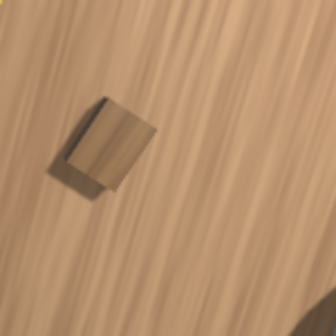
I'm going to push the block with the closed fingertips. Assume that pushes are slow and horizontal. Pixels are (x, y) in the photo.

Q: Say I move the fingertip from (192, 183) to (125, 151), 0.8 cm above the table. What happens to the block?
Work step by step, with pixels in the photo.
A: In the photo, it goes mostly left.
The center of mass is at (109, 143).
The push's line passes through the center of mass.
Pushing left, through the center of mass, slides it with almost no turn.
Answer: It slides along with almost no turn.
